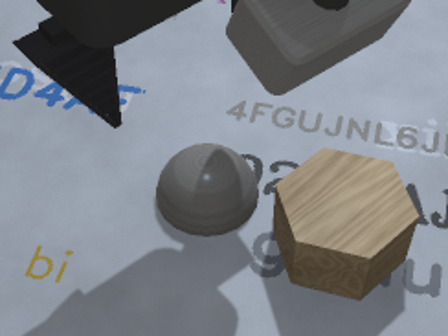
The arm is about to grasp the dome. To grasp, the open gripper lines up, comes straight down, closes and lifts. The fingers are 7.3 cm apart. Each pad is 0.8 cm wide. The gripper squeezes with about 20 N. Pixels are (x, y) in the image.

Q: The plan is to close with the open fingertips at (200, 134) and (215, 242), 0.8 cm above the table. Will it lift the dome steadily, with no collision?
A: Yes
